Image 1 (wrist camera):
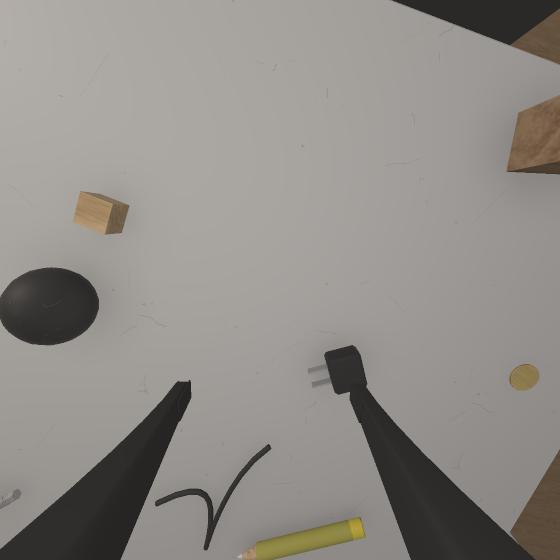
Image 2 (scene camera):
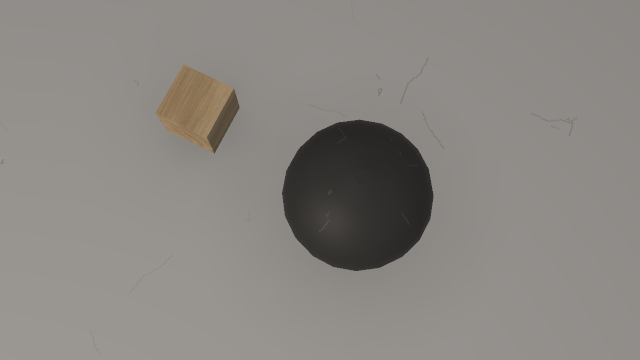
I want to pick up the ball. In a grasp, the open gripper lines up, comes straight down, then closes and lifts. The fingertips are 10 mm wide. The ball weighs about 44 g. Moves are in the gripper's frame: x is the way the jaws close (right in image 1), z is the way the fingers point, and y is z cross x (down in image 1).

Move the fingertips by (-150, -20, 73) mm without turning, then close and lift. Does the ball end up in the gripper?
Yes

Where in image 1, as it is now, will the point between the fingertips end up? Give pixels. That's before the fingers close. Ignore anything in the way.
(71, 303)

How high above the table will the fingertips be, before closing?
8 mm
